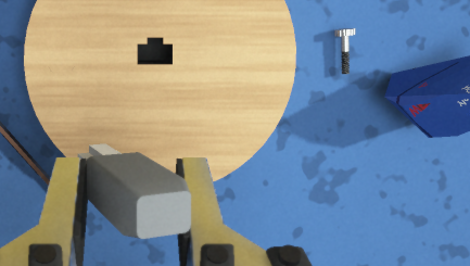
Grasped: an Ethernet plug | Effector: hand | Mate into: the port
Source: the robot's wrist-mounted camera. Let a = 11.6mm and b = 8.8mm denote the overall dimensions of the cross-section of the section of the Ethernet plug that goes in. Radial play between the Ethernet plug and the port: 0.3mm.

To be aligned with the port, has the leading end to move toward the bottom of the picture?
No

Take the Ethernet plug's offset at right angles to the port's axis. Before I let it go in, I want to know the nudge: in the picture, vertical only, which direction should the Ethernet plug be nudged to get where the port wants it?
Up

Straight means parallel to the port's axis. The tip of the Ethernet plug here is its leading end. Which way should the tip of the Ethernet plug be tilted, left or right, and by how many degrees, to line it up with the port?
Right, 21 degrees

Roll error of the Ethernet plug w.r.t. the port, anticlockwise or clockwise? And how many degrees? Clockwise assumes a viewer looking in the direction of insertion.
0°

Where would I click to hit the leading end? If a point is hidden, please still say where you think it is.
(97, 162)

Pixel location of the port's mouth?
(154, 54)

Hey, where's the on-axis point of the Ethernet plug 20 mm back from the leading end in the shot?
(120, 181)

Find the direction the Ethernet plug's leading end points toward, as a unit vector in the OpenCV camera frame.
[-0.35, -0.20, 0.91]

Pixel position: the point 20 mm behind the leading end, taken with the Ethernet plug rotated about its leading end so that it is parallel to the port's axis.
(92, 184)

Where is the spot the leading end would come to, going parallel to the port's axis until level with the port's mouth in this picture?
(104, 130)
